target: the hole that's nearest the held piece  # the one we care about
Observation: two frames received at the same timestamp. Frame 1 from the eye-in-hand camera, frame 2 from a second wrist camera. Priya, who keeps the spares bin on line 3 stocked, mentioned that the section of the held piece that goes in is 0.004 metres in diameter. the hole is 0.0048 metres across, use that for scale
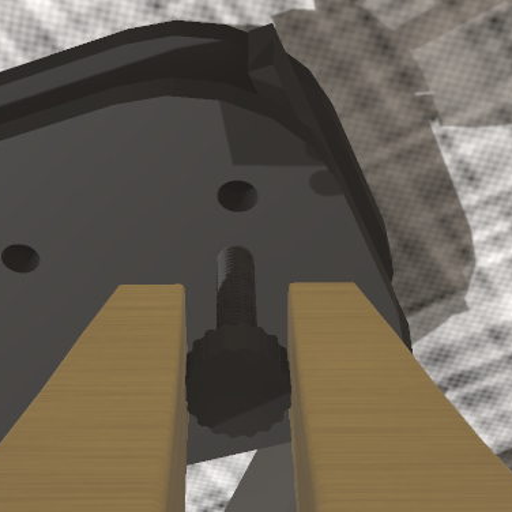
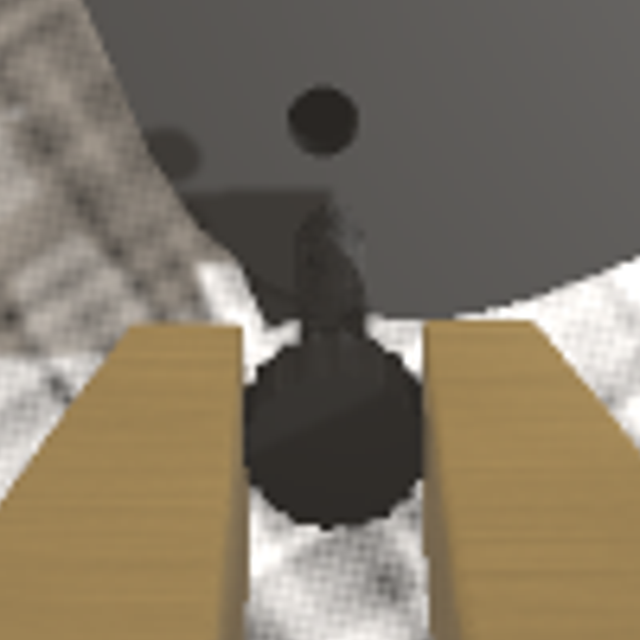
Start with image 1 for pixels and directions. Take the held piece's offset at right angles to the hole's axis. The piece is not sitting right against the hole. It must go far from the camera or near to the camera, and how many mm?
Far from the camera, by 2.9 mm.
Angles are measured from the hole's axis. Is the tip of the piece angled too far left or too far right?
Too far left
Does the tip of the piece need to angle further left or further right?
Further right
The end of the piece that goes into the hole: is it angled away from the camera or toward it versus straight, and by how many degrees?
Away from the camera, 12°
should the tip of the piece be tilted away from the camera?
no
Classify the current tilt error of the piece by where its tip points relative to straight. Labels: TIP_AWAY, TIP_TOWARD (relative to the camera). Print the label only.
TIP_AWAY
